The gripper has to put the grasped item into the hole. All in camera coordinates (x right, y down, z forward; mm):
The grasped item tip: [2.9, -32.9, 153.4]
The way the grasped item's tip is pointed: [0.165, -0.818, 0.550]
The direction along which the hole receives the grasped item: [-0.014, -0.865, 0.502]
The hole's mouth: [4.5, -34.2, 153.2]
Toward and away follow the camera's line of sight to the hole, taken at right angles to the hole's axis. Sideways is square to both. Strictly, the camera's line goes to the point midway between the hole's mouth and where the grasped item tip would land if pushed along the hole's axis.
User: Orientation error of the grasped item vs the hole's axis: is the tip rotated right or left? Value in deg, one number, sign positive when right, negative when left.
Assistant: 10.2
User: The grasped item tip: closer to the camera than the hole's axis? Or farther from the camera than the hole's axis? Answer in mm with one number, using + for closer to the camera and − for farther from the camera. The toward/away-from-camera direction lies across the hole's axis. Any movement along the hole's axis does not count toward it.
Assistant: -0.8
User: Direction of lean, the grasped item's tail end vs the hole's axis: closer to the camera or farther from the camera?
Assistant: closer
